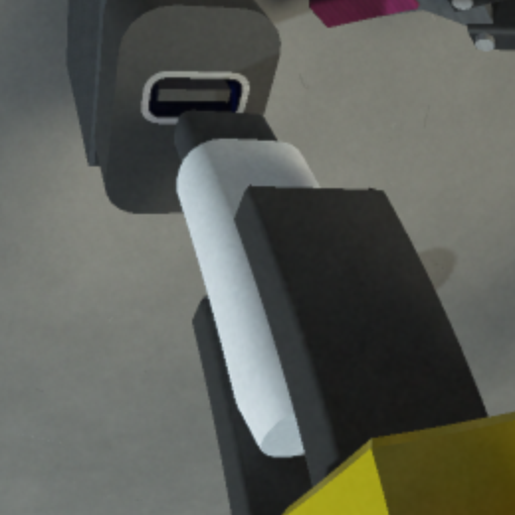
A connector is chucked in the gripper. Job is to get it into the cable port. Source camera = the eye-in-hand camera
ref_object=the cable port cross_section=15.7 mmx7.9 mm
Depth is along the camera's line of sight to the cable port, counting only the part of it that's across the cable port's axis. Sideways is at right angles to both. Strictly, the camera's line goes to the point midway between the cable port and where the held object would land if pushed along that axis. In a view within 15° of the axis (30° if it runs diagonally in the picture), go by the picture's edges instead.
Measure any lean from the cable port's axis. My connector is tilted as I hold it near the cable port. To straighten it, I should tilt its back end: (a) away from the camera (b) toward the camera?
a
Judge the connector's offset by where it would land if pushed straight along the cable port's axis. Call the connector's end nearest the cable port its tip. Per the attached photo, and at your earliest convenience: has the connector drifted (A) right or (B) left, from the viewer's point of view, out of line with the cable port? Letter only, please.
A
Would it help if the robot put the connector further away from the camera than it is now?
No
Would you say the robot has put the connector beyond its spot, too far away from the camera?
Yes
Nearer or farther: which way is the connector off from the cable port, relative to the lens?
Farther
